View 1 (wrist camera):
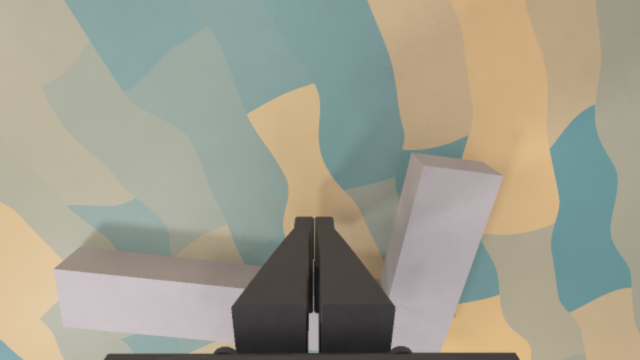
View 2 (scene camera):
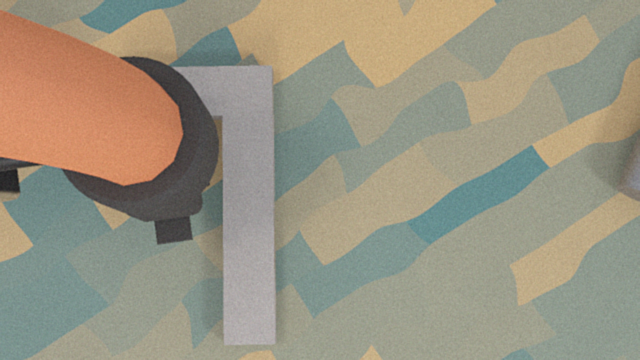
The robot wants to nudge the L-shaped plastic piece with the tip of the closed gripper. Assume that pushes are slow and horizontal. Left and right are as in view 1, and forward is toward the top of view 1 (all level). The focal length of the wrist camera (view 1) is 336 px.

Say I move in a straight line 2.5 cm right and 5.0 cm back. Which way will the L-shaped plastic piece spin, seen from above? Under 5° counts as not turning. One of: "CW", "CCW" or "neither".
CW

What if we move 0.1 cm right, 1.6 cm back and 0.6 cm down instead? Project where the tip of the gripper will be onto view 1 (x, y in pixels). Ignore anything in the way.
[316, 263]

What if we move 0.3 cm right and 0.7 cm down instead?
[321, 228]
